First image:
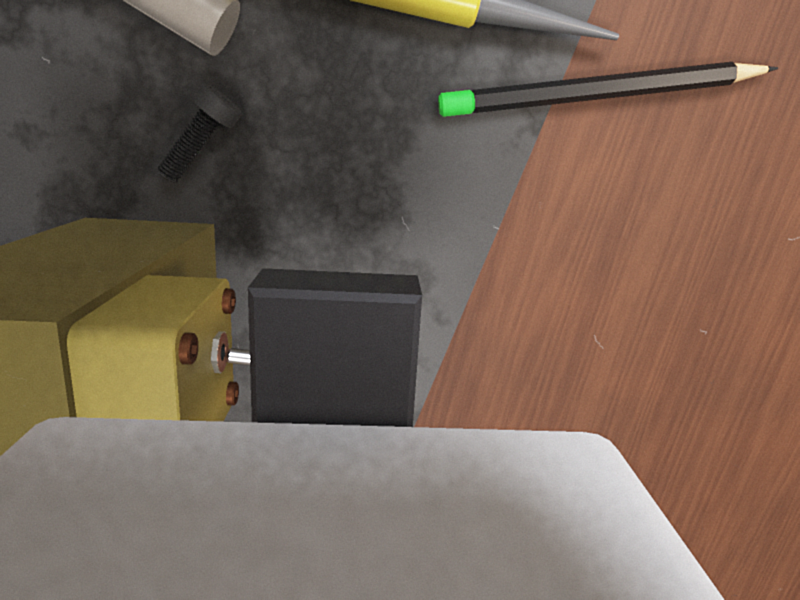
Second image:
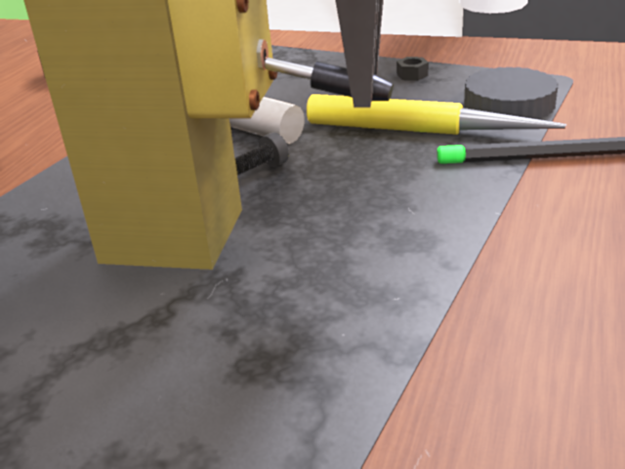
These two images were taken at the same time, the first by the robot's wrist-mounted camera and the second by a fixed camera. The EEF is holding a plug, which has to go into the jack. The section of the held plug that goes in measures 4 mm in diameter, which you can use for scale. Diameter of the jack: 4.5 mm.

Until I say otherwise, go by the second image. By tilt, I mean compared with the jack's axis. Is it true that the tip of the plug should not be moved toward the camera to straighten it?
No
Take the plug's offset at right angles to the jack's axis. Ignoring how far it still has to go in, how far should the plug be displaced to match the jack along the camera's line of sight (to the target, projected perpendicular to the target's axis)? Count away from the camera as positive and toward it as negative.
+1 mm
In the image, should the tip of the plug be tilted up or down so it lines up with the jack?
down
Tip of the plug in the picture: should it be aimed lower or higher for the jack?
lower
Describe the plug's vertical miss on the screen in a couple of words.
Too far down
